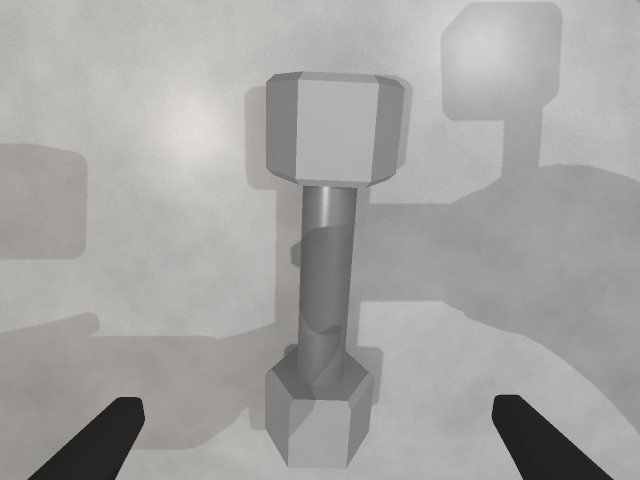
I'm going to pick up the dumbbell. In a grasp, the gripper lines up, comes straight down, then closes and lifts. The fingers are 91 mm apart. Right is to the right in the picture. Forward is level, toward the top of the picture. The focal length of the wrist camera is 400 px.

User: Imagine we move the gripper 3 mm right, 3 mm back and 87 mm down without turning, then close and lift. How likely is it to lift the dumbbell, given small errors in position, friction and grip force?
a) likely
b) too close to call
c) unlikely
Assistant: b

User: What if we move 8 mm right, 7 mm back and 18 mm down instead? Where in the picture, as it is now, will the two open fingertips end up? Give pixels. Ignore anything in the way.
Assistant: [196, 387] and [490, 385]

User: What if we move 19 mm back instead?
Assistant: [153, 467] and [483, 464]
